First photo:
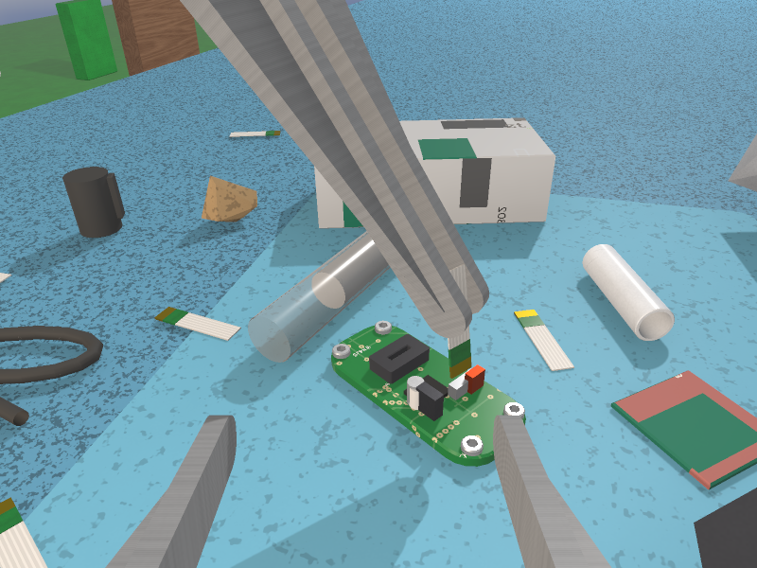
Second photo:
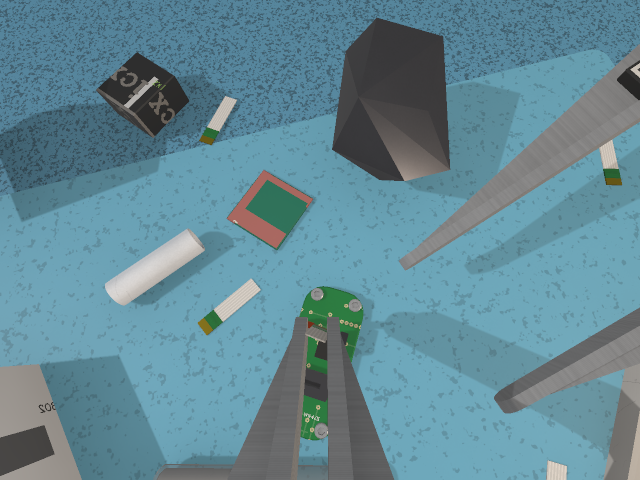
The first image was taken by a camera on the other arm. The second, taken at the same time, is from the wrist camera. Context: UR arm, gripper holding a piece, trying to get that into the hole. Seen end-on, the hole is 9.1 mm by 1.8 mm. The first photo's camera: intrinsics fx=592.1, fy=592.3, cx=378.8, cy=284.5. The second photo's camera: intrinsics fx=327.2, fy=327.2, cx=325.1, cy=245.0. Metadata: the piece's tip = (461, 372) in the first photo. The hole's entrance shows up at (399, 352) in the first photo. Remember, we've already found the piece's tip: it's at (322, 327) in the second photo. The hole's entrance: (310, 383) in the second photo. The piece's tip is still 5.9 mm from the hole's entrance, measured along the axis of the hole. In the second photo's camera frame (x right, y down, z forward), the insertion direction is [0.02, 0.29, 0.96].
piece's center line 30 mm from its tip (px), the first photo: (455, 282)
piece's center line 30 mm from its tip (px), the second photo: (315, 336)
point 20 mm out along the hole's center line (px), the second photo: (306, 389)
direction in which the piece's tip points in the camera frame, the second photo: [0.07, 0.15, 0.99]
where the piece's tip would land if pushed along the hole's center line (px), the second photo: (322, 328)
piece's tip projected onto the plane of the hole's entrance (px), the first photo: (459, 387)
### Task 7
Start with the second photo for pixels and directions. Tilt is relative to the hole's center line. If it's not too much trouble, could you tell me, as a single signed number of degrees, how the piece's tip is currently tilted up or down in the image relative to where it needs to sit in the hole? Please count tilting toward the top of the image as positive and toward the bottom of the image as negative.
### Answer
+8°
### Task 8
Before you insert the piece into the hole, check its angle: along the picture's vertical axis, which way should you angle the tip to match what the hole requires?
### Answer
Down
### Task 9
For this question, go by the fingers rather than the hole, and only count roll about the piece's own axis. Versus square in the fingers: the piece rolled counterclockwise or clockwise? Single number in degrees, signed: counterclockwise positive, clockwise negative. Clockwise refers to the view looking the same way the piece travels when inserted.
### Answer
-21
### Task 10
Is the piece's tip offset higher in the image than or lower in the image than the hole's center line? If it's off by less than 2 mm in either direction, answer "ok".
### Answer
higher
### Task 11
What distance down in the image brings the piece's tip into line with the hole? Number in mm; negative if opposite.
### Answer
24.0
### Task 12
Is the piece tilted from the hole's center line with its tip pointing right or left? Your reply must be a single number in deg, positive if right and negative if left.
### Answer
3
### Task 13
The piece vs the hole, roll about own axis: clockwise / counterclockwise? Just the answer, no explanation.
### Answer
clockwise
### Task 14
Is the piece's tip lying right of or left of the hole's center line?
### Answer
right
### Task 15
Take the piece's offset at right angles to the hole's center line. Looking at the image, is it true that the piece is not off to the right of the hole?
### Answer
No
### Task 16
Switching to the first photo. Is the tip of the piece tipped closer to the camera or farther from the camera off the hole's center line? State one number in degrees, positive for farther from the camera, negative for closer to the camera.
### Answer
-6
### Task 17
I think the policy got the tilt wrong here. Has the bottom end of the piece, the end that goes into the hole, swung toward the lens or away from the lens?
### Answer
toward
